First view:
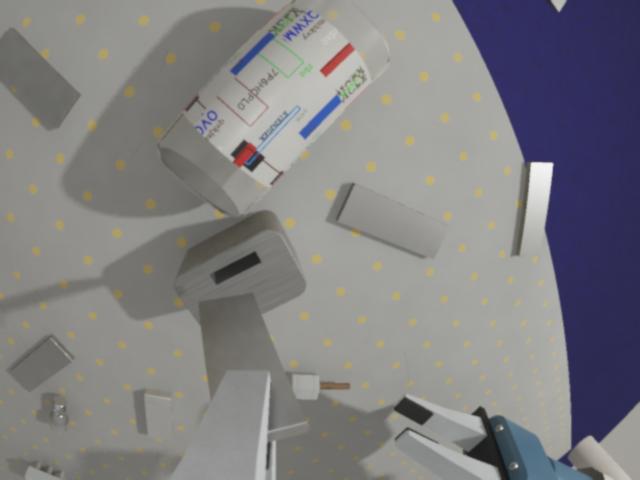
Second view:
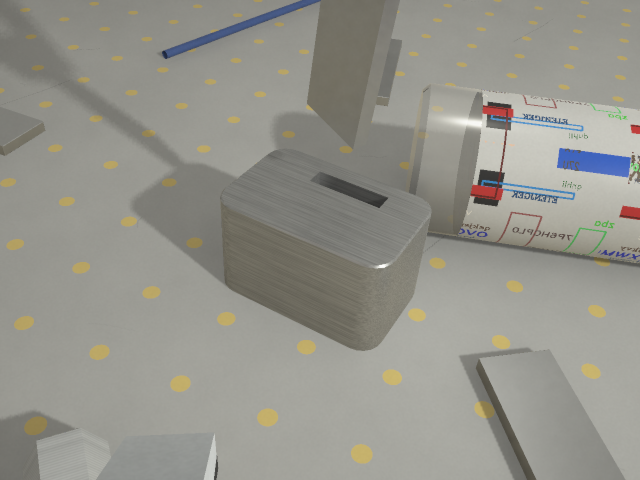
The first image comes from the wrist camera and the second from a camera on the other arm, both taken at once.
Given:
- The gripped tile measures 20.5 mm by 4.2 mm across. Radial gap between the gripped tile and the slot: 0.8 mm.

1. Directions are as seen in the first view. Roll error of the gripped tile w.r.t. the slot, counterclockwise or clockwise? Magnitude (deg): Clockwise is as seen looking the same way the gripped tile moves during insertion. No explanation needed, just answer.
Clockwise, 23.3 degrees
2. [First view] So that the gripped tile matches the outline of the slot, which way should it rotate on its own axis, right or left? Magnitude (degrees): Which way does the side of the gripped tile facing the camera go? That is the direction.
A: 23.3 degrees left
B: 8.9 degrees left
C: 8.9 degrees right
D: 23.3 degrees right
A
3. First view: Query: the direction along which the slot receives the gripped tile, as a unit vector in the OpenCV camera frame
[-0.19, -0.34, 0.92]
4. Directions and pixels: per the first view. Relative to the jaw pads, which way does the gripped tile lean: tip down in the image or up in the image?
Up
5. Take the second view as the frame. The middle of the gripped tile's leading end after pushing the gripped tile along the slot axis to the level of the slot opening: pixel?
(330, 187)
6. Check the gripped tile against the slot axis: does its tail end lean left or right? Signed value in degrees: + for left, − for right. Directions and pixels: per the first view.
-9.2
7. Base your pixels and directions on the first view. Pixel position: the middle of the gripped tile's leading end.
(226, 301)
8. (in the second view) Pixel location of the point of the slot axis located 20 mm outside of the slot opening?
(355, 126)
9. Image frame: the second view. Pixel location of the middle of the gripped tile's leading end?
(335, 124)
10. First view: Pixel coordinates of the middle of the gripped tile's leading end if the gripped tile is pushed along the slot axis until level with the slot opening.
(228, 277)
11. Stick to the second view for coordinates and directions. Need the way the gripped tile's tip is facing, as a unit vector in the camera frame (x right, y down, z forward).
[-0.13, 0.65, 0.75]
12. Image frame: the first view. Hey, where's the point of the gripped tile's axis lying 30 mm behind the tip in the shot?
(239, 352)
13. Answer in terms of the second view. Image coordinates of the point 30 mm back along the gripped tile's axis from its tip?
(354, 19)
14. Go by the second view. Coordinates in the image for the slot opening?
(348, 189)
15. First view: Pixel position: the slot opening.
(235, 268)
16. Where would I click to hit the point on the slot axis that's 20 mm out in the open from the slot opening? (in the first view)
(233, 291)
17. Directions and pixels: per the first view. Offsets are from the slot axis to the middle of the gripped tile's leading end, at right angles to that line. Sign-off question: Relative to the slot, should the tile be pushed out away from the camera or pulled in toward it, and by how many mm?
In toward the camera, 5 mm
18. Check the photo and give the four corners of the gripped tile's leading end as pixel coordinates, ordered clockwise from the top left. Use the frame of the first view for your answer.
(198, 301), (253, 292), (254, 302), (200, 311)
